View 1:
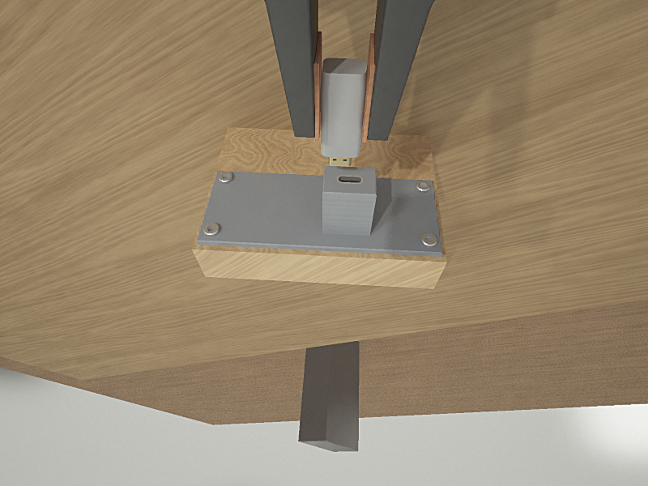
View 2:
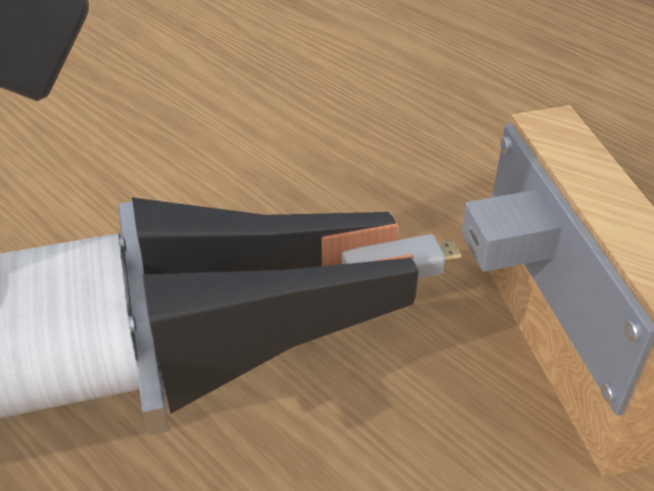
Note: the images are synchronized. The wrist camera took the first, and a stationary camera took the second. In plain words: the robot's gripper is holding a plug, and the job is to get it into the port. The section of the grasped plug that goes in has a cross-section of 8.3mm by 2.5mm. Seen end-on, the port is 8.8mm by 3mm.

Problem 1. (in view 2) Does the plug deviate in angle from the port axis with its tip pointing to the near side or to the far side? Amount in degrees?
0.0°
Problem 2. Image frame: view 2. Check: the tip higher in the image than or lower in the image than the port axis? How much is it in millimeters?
3.3 mm lower
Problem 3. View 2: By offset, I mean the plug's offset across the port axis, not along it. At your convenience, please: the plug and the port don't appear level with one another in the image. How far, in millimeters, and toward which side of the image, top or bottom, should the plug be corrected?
Toward the top, 3.3 mm
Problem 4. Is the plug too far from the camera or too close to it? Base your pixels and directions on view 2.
Too close to the camera, by 2.6 mm.
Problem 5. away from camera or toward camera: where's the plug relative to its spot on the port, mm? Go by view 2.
toward camera, 2.6 mm
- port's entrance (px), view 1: [349, 179]
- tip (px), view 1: [339, 164]
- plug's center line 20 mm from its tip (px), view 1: [341, 119]
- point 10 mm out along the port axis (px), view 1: [351, 160]
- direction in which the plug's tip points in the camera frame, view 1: [-0.01, 0.57, 0.82]
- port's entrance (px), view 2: [473, 236]
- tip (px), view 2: [457, 249]
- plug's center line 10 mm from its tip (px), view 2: [429, 255]
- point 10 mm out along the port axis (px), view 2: [445, 242]
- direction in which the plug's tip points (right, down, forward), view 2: [0.97, -0.18, 0.18]
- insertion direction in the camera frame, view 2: [0.97, -0.18, 0.18]
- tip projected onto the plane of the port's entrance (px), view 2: [478, 245]
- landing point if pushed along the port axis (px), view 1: [338, 178]
